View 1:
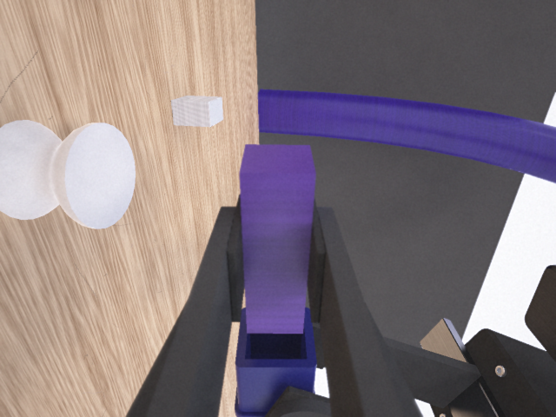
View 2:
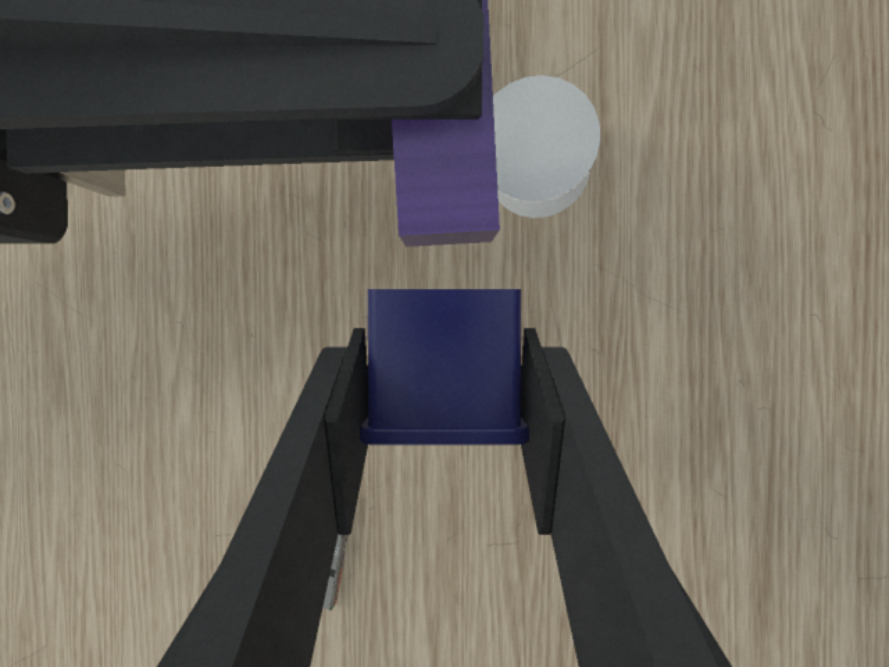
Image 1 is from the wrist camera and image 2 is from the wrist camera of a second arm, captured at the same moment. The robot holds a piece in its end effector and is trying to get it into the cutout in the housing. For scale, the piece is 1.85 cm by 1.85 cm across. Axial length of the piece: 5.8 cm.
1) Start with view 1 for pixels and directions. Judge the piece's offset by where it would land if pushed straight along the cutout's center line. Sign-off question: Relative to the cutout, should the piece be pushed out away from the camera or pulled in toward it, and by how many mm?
In toward the camera, 1 mm

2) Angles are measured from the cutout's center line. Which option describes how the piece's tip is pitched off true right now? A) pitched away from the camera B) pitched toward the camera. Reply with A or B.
A

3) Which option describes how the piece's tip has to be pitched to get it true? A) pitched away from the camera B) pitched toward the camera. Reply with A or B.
B
